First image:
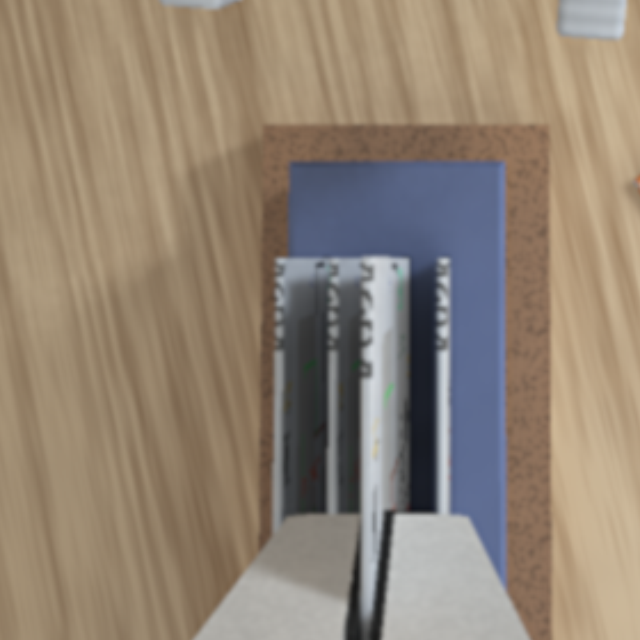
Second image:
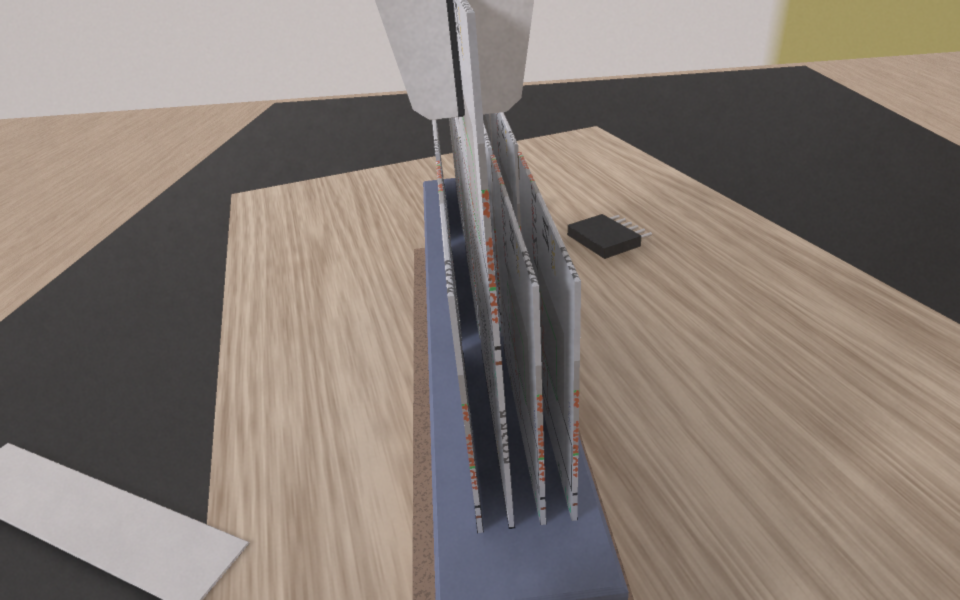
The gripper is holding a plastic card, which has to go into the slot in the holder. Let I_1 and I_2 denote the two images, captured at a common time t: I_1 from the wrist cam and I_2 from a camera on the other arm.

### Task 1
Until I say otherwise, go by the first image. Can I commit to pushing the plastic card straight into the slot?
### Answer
Yes. It's lined up and straight, so slide it straight in.
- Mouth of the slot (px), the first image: (405, 445)
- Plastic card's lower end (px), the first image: (405, 445)
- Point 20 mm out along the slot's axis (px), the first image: (399, 467)
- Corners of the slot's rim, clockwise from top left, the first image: (401, 264), (410, 264), (409, 630), (400, 630)
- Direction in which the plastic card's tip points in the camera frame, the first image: [0.00, 0.07, 1.00]
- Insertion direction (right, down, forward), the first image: [0.00, 0.07, 1.00]
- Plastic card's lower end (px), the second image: (495, 422)
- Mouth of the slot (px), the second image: (495, 423)
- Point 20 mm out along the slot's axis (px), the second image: (488, 352)
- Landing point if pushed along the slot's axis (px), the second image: (495, 423)
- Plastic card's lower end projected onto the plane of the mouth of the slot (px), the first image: (405, 445)
